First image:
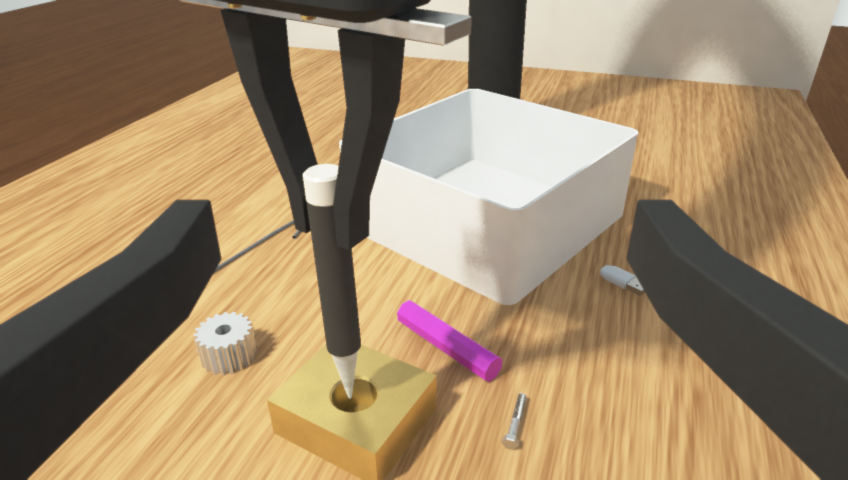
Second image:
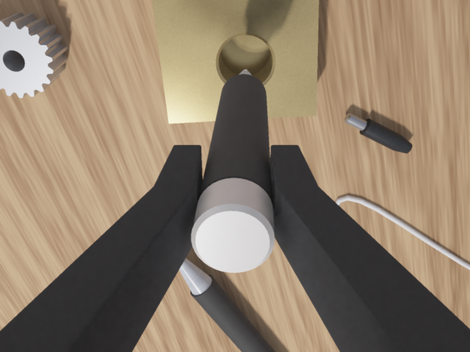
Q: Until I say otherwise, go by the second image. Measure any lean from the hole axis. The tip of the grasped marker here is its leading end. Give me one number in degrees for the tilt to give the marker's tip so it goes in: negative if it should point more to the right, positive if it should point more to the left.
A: +2°
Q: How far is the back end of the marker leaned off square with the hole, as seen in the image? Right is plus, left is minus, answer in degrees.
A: -2°
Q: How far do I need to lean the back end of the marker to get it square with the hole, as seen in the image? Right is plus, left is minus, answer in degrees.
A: 2°
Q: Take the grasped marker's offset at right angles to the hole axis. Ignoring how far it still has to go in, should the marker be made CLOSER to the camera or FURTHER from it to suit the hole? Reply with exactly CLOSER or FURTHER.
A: CLOSER
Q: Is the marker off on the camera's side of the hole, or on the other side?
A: the other side
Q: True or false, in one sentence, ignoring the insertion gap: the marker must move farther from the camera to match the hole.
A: False, it must not move farther from the camera.
